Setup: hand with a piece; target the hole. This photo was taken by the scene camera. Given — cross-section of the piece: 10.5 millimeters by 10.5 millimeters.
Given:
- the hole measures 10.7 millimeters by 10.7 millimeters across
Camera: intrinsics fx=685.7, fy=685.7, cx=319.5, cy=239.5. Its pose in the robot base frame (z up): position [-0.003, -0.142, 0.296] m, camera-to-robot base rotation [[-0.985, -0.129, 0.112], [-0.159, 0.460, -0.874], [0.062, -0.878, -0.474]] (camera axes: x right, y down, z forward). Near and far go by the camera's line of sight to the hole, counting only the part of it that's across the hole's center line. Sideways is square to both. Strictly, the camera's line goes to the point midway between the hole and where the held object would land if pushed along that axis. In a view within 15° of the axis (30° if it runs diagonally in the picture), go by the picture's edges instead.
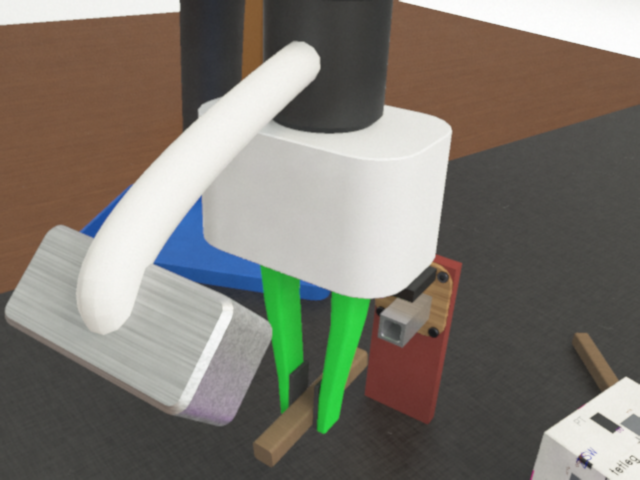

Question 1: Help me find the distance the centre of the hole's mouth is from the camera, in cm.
37.0 cm

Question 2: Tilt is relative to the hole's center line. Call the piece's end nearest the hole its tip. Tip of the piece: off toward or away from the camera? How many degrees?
Toward, 8°

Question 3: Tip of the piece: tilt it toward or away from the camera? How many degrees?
Away, 8°

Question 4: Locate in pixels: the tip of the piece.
[358, 355]

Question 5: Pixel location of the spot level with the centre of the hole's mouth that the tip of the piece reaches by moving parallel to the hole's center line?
[385, 329]

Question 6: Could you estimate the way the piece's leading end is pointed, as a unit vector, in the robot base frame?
[-0.45, -0.88, 0.13]

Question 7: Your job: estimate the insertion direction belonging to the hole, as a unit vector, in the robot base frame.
[-0.40, -0.92, 0.00]

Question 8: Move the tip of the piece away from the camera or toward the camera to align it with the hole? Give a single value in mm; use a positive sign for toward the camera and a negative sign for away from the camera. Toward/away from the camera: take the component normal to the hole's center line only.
2.3

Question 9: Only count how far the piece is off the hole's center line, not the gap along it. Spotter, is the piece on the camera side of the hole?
No

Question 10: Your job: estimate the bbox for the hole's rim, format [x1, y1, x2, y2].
[381, 319, 401, 342]

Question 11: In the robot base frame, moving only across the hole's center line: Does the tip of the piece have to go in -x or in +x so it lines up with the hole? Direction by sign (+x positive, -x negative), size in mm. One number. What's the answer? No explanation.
-3.5

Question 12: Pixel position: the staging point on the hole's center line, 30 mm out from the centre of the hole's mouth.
[363, 359]

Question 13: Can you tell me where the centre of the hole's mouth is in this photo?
[391, 330]

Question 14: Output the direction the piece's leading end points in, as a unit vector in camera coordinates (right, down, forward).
[0.59, -0.46, 0.66]

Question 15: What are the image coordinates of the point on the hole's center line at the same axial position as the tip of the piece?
[365, 357]

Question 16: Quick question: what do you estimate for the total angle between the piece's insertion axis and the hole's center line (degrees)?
8°
